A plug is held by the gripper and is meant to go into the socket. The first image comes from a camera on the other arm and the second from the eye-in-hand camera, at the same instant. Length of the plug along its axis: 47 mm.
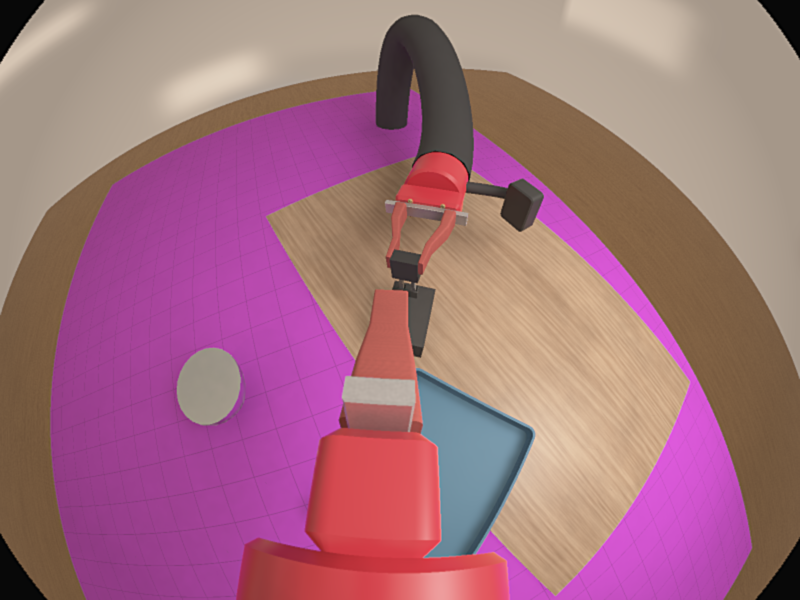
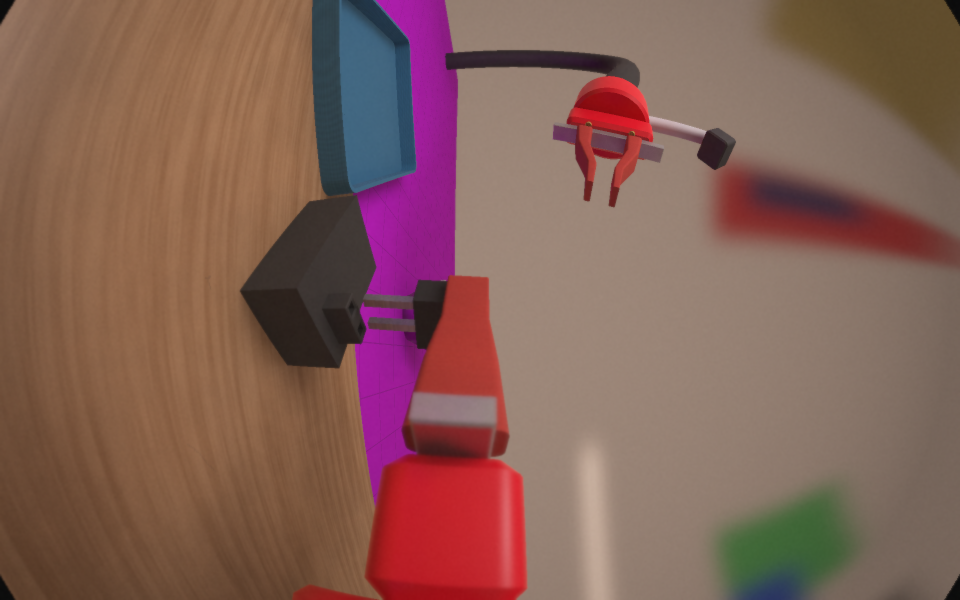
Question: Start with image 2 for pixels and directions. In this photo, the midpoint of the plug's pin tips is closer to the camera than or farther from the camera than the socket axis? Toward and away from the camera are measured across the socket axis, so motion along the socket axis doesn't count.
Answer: Farther
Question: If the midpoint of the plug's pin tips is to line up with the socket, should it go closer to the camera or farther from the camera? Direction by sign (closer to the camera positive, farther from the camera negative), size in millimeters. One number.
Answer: 2.8
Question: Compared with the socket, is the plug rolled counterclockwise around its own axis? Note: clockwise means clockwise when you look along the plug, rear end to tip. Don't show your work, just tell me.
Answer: No
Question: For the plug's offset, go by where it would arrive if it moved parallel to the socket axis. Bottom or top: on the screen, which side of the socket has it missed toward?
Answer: top
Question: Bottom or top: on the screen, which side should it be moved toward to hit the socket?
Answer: bottom
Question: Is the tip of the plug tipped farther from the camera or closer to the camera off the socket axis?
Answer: Closer
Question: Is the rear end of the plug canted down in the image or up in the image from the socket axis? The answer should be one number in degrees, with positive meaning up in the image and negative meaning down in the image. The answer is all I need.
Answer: -4.1
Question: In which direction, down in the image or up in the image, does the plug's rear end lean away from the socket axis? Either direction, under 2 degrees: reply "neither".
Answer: Down
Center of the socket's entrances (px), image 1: [408, 287]
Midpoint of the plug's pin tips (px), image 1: [407, 288]
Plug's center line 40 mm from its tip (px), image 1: [405, 262]
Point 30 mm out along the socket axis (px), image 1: [410, 268]
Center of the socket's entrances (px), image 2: [357, 319]
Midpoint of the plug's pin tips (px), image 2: [367, 311]
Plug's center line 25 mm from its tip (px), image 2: [427, 315]
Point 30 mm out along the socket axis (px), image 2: [430, 318]
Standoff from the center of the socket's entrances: 3.2 mm
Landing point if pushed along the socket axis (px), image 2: [359, 311]
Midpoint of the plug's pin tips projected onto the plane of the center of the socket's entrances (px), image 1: [407, 290]
